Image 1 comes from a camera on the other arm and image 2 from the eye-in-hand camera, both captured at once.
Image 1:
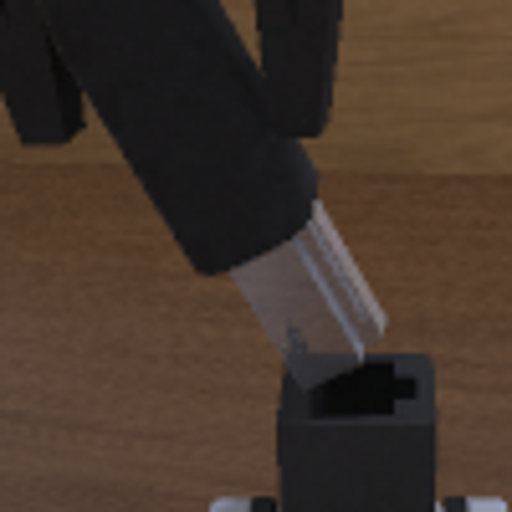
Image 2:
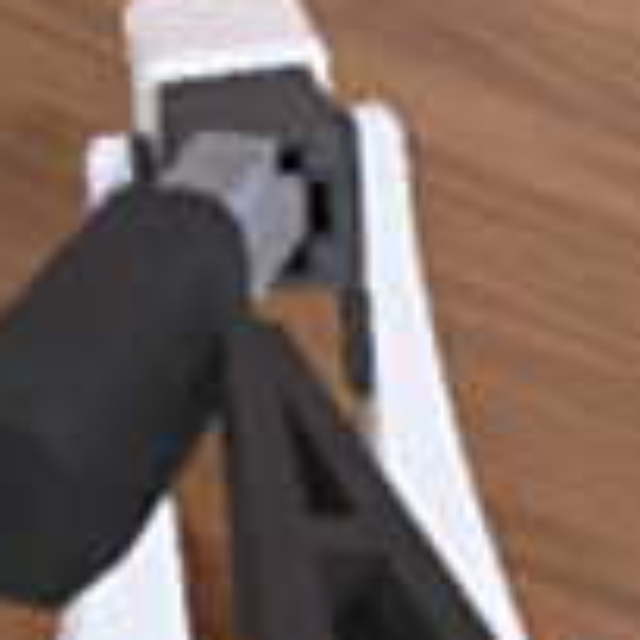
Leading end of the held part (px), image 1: (336, 352)
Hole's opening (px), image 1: (358, 387)
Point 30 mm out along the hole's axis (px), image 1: (355, 85)
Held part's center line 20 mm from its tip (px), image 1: (235, 182)
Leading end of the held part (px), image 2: (242, 195)
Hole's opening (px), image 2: (266, 215)
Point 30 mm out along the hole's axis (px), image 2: (330, 397)
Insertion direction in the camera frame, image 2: [-0.02, -0.38, 0.92]
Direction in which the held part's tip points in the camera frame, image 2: [0.44, -0.42, 0.80]
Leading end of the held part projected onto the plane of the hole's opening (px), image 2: (239, 185)
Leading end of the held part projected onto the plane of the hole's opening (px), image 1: (337, 372)
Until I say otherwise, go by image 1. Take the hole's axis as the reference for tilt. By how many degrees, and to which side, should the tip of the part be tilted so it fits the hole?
28° to the left
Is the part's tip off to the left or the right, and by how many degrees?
The right, 28°
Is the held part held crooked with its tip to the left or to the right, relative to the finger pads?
Right
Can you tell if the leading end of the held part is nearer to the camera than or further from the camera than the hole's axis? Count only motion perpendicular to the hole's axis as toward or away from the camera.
Further
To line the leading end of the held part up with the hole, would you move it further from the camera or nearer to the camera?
Nearer
